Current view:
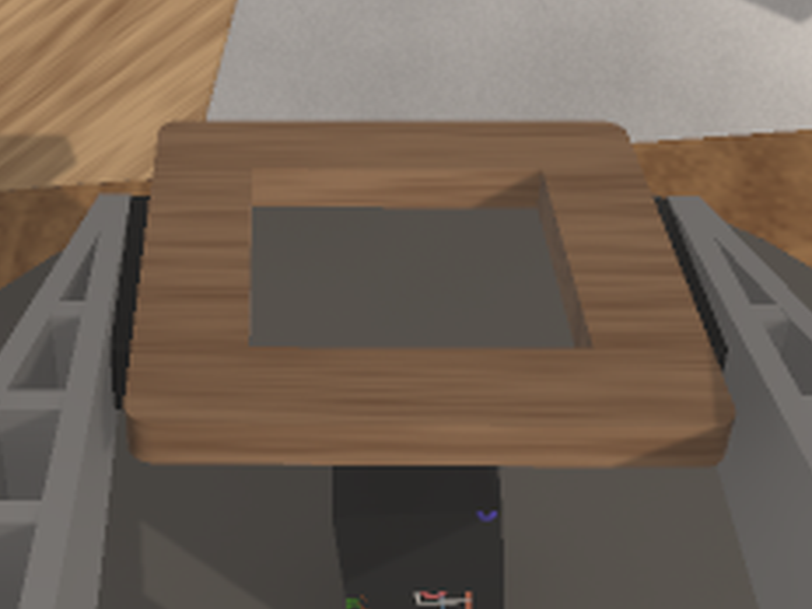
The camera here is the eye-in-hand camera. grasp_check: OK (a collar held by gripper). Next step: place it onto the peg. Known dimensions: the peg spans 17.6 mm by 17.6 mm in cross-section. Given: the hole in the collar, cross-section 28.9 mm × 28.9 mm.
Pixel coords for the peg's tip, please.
[413, 446]

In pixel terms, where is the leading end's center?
[404, 290]

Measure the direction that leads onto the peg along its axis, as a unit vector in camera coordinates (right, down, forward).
[0.15, 0.67, 0.72]

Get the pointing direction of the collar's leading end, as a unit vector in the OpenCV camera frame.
[0.01, 0.81, 0.59]

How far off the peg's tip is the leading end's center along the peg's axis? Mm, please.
26.7 mm

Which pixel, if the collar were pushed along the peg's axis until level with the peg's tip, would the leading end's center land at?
[419, 461]

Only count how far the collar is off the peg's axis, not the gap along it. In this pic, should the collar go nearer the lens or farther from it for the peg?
Farther

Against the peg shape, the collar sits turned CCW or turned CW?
CCW

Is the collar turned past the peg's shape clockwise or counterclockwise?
counterclockwise

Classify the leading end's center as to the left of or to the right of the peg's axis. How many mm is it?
0.5 mm right

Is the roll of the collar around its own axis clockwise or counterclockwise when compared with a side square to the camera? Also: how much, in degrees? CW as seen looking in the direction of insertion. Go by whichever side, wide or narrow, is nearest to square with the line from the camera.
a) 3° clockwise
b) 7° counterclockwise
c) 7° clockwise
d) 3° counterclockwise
b

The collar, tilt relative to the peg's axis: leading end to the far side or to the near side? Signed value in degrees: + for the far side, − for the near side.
-11

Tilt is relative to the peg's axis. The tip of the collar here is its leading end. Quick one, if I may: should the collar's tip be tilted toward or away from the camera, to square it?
Away

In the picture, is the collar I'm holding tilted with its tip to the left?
Yes

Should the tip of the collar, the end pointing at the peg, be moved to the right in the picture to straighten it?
Yes
